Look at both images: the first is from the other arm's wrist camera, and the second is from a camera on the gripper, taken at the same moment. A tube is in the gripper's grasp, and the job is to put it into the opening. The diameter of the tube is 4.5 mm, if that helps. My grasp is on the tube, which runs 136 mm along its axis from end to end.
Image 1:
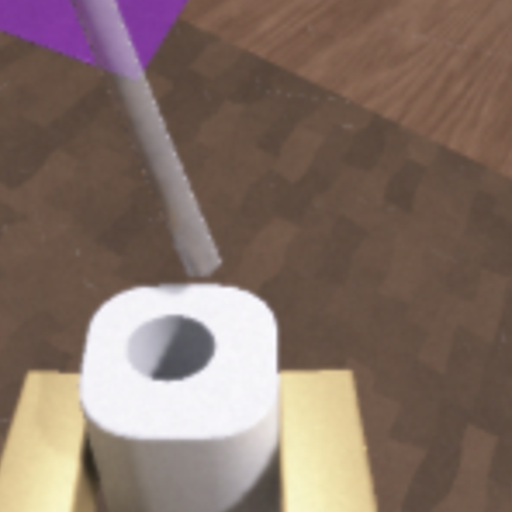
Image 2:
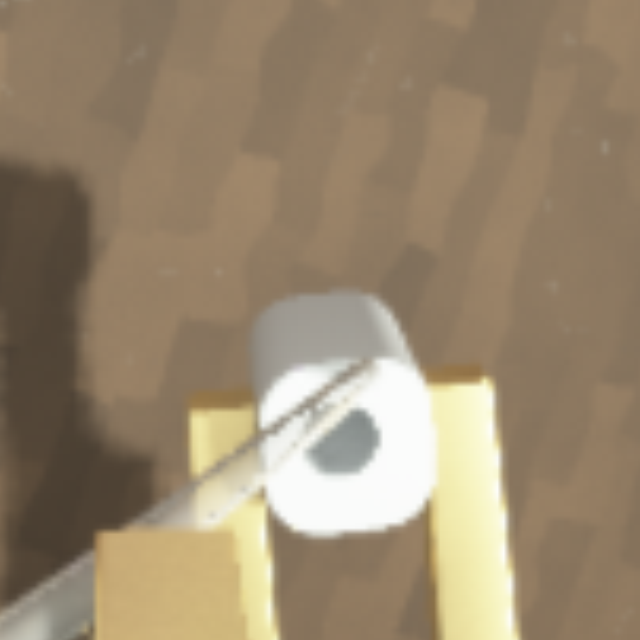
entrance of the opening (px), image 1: [170, 347]
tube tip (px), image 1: [203, 266]
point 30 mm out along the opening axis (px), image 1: [145, 143]
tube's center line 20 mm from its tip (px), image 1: [145, 128]
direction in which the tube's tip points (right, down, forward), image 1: [0.32, 0.88, 0.36]
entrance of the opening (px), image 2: [339, 440]
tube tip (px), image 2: [366, 374]
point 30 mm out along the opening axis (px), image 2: [363, 525]
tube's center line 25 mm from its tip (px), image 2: [323, 408]
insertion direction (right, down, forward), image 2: [0.00, -0.05, 1.00]
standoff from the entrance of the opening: 3.8 mm
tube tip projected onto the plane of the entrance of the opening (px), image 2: [363, 365]
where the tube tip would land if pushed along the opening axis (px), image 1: [205, 288]

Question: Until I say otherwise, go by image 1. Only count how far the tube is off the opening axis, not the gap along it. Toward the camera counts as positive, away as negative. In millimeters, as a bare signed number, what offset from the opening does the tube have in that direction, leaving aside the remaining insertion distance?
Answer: -9.6

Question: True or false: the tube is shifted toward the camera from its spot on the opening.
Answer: False

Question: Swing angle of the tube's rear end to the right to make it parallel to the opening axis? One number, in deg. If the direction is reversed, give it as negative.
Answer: 16

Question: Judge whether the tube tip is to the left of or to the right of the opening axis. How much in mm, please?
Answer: right, 5.1 mm

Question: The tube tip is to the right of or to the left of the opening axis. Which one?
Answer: right

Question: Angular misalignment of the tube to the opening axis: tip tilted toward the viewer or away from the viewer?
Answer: toward

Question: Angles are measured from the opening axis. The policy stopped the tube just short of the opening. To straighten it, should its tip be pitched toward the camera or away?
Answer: Its tip should be pitched away from the camera.

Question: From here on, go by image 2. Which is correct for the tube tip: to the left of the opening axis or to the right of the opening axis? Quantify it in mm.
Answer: right, 6.0 mm

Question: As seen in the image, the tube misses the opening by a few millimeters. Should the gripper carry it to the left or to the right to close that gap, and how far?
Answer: To the left, 6.0 mm
